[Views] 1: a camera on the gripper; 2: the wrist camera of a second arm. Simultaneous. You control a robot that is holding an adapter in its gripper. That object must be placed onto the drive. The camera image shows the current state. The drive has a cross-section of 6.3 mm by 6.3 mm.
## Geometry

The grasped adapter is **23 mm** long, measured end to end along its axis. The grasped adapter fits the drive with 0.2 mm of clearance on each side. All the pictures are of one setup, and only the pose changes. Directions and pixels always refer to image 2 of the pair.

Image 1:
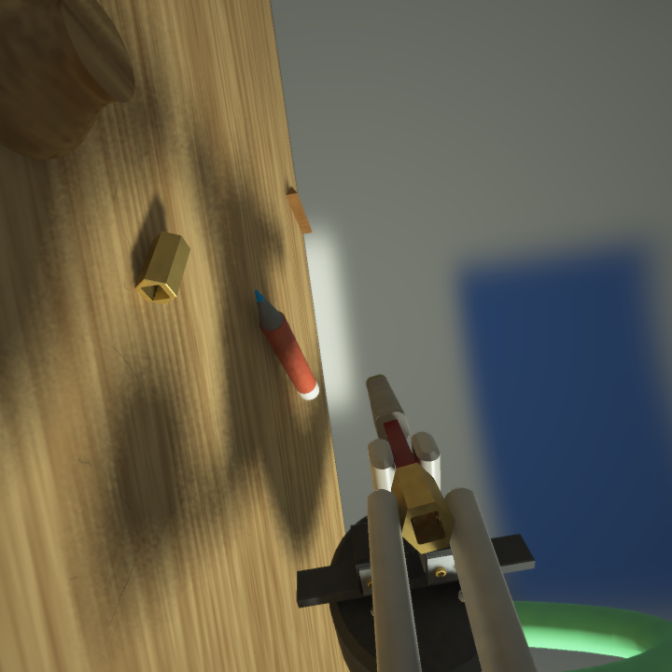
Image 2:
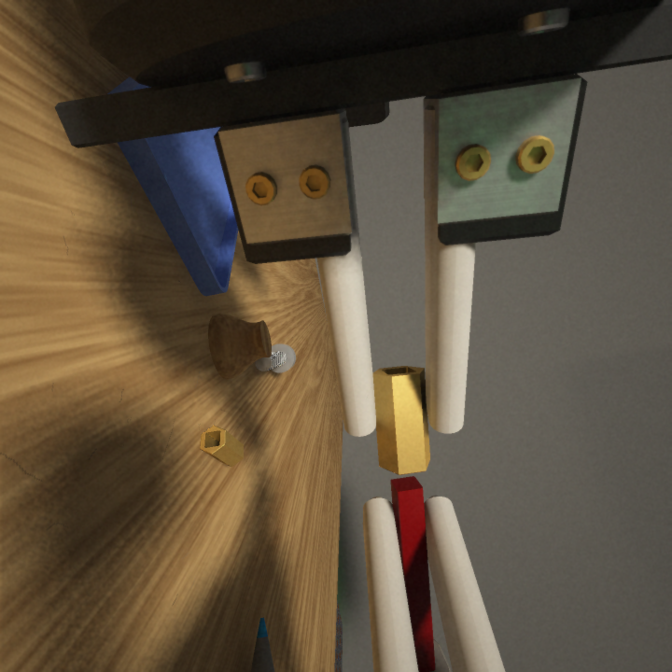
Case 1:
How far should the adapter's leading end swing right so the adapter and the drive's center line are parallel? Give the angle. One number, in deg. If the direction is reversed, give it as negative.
0.2
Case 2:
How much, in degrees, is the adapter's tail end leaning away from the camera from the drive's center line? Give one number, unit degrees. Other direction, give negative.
-0.1

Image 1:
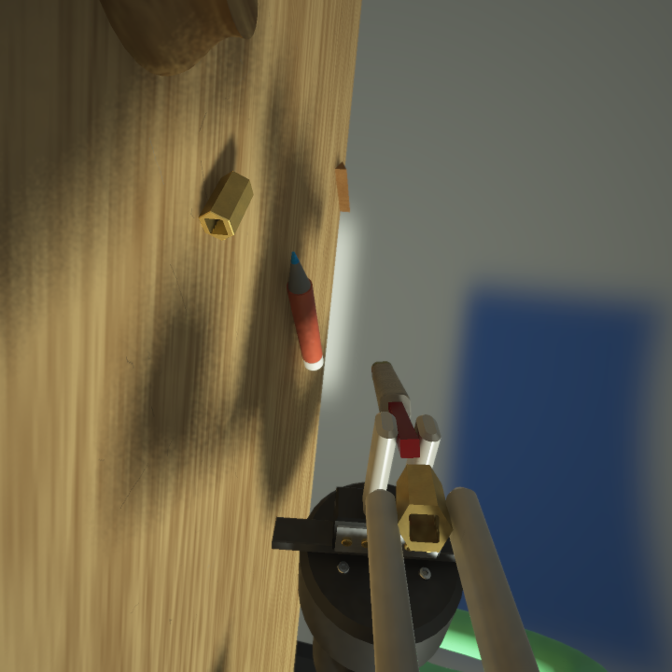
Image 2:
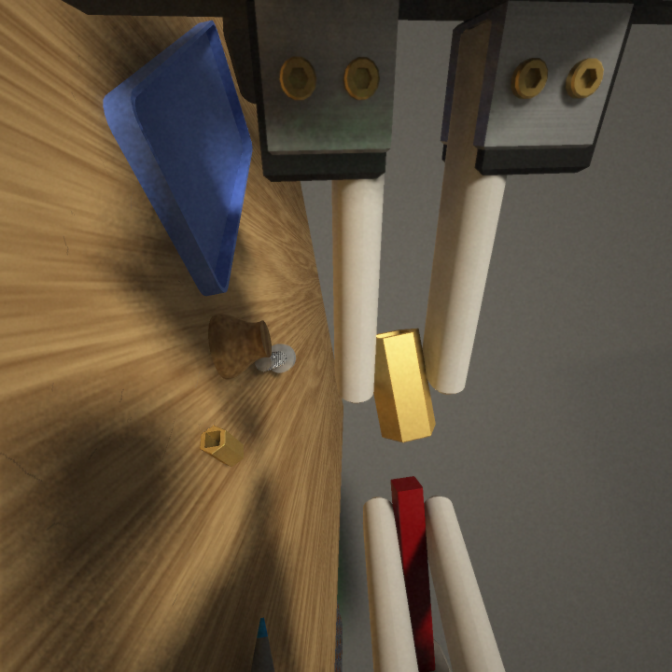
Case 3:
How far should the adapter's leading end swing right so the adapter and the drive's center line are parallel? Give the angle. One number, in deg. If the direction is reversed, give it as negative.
-6.0
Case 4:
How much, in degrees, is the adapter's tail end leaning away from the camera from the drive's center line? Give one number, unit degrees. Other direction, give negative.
-1.1
